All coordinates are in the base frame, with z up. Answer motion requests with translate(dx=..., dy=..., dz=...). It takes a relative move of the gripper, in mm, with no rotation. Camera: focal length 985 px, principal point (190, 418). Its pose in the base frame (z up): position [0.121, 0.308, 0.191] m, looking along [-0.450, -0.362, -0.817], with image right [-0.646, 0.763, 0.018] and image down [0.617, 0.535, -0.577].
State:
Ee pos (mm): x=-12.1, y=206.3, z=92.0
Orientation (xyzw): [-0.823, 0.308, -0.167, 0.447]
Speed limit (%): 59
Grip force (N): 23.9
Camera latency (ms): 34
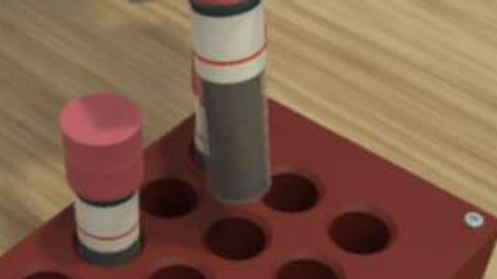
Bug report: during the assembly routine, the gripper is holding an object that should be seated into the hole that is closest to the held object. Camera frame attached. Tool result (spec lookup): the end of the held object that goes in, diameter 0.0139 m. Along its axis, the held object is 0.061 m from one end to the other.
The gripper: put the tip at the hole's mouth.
translate(dx=0.0, dy=0.0, dz=-13.7)
